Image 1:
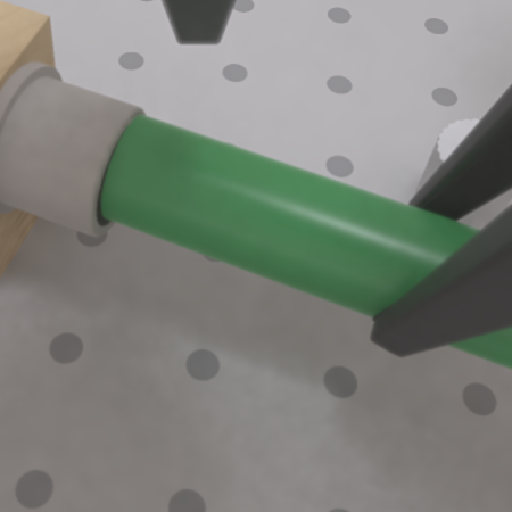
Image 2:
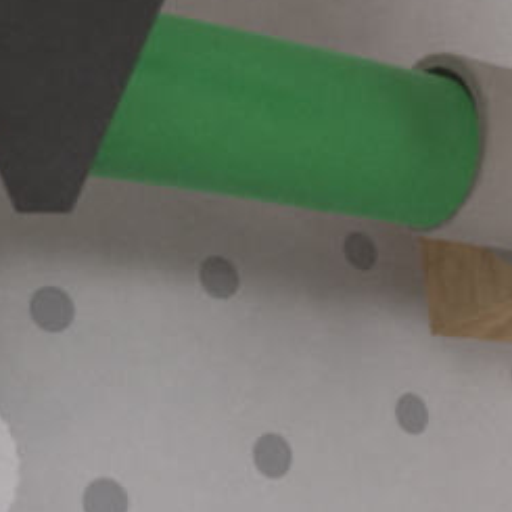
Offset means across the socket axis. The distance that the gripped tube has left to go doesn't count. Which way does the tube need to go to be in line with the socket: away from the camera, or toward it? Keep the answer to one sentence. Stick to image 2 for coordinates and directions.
It needs to go away from the camera.
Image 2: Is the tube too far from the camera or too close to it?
Too close to the camera, by 0.9 mm.
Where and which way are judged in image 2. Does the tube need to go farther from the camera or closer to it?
Farther from the camera, by 0.9 mm.
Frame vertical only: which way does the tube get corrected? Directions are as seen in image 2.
Toward the top
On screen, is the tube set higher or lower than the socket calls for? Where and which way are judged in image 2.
lower
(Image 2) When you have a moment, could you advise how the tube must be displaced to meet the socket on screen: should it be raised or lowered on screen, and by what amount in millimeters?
Raised, 1.1 mm
